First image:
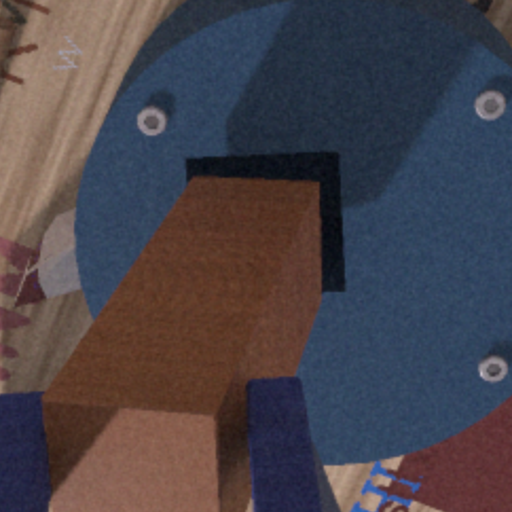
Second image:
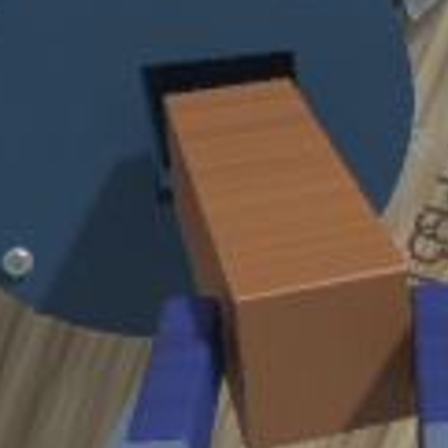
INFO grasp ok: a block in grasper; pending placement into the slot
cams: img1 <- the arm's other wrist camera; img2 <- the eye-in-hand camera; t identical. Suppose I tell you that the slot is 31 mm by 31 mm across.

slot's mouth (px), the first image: (266, 225)
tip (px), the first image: (258, 236)
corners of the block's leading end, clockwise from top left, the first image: (194, 175), (319, 181), (322, 297), (200, 290)
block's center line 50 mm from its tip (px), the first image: (194, 364)
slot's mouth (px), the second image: (225, 128)
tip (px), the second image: (231, 144)
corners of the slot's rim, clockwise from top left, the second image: (139, 66), (293, 50), (306, 188), (158, 205)
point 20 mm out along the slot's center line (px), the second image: (223, 168)
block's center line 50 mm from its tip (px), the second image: (281, 256)
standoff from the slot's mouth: 7 mm
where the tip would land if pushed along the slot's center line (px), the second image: (231, 131)
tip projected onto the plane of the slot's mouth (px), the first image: (259, 222)

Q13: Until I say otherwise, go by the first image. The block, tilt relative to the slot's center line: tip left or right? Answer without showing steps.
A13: right

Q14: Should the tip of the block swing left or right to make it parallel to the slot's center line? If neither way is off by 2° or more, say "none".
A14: left

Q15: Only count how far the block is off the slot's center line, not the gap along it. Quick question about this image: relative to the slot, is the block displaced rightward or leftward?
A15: It's displaced leftward.

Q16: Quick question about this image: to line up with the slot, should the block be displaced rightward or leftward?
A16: It should be displaced rightward.

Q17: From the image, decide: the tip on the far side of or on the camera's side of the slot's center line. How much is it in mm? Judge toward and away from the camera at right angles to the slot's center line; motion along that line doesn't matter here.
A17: camera's side, 1 mm

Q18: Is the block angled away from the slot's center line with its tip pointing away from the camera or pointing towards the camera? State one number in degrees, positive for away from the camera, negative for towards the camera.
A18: -1

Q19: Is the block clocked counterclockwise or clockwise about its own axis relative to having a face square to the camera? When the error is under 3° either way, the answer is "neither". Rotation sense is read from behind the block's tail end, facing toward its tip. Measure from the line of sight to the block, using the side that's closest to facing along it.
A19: counterclockwise

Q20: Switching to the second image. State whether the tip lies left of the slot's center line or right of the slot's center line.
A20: right

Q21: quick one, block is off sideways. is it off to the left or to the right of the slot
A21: to the right
